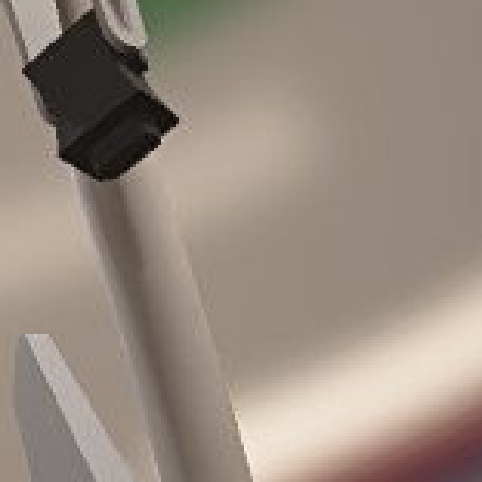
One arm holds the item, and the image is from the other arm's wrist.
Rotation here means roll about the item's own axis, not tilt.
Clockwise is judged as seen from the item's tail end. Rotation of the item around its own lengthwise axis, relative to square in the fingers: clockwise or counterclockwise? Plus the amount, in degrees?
21° counterclockwise
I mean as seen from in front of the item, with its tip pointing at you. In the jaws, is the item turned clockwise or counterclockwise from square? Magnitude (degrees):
21° clockwise
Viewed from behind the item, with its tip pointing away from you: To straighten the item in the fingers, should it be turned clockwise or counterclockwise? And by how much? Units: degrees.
21° clockwise
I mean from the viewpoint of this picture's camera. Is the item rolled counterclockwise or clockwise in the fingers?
clockwise
